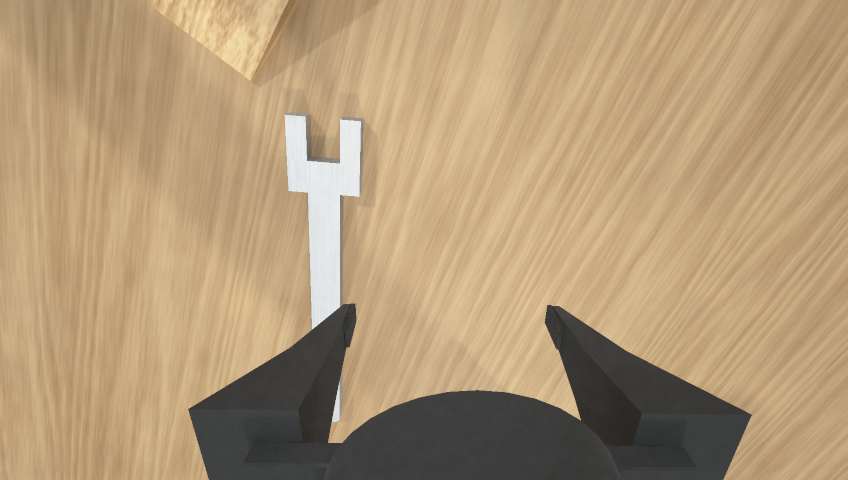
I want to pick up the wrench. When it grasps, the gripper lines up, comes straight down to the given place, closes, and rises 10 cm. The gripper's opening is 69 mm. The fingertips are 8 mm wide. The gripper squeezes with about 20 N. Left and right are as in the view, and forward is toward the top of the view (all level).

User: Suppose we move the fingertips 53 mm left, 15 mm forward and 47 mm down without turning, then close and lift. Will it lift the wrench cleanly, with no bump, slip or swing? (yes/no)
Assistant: no

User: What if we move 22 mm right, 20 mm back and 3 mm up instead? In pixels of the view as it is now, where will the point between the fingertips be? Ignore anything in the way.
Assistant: [508, 363]

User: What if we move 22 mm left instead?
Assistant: [391, 312]

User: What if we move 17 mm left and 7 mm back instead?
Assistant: [405, 327]

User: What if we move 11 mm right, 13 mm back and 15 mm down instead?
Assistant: [474, 317]

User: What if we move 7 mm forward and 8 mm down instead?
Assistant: [450, 285]

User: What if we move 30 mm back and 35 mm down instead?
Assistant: [444, 323]
